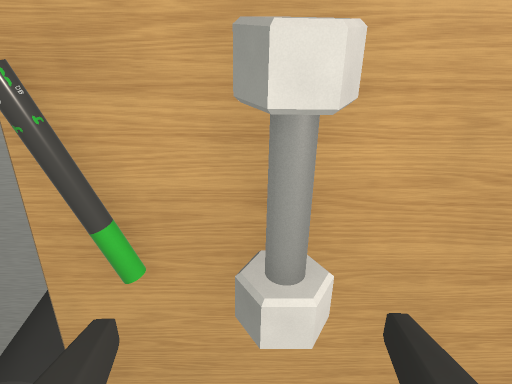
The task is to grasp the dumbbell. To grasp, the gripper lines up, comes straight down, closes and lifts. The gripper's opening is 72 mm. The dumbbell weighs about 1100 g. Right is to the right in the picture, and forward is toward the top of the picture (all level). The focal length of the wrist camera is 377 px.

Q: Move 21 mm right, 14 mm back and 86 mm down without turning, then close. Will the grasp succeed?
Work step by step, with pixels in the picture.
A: Open fingertips: [219, 217] and [365, 215]
Their height above the table: 45 mm
Way in: clear.
Between the pads: nothing. They close 7 mm short of it.
Answer: No

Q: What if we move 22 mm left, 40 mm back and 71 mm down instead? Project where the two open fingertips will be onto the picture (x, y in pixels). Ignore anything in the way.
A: [131, 280] and [280, 278]

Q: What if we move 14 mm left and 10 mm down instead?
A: [80, 304] and [326, 299]

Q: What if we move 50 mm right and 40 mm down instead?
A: [289, 243] and [483, 241]

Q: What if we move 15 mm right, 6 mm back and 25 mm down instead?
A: [187, 285] and [401, 282]
